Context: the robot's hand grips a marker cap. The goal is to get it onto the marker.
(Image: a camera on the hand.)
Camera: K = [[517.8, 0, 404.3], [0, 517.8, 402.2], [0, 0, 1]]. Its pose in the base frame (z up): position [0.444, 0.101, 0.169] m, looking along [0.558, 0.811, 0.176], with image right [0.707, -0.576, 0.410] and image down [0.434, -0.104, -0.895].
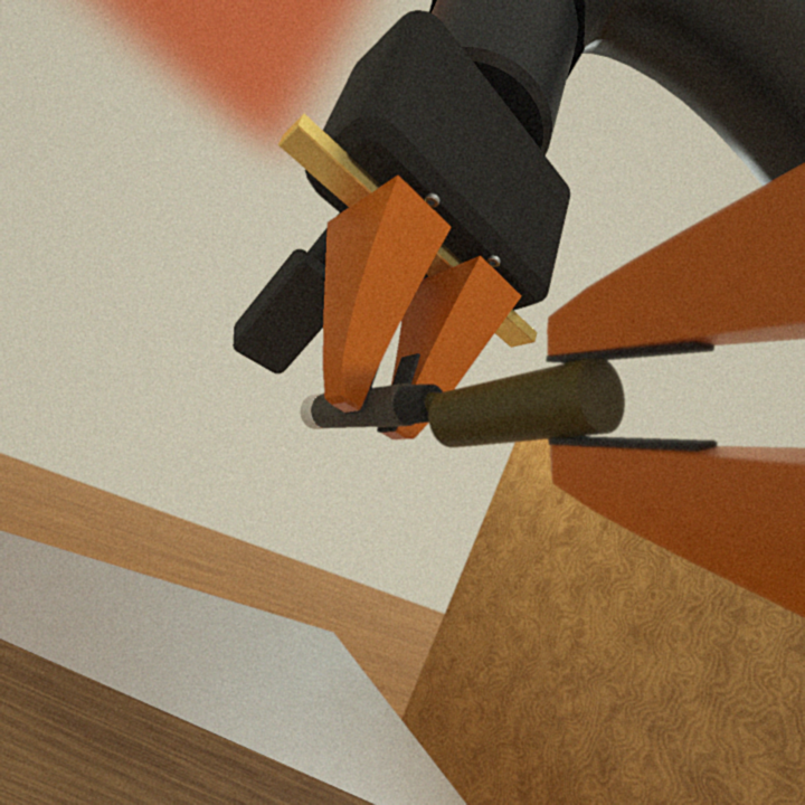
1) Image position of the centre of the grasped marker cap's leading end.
(450, 419)
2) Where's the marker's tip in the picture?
(450, 401)
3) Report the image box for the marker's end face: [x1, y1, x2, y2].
[445, 394, 454, 407]
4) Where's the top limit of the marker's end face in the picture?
(449, 394)
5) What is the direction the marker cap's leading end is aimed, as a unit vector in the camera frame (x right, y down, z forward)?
[-0.57, 0.13, 0.81]
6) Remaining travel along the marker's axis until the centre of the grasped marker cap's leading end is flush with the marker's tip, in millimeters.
1.2 mm
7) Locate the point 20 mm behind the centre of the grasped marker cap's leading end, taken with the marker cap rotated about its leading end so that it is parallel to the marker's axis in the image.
(507, 417)
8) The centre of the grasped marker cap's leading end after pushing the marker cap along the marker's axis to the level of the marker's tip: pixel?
(447, 419)
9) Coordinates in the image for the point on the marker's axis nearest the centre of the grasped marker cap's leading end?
(452, 401)
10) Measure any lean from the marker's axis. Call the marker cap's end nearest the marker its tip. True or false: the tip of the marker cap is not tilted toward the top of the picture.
True
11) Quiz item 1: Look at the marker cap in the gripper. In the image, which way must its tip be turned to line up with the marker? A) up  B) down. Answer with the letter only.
A
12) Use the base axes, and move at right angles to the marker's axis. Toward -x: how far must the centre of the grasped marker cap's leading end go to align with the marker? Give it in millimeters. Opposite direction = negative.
1.1
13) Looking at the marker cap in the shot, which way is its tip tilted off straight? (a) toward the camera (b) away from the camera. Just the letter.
b
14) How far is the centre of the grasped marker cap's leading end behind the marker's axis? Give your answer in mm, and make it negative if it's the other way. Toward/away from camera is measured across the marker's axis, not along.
-1.4
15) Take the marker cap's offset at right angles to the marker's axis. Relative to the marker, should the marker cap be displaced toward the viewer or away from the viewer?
Away from the viewer
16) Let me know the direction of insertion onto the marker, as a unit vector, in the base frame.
[0.00, 0.98, -0.17]
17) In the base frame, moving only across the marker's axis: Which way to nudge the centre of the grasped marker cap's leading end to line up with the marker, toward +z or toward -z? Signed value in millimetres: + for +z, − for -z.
5.0
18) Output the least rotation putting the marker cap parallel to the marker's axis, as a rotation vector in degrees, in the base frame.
[2, 1, 6]
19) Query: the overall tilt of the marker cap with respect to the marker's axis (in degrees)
6
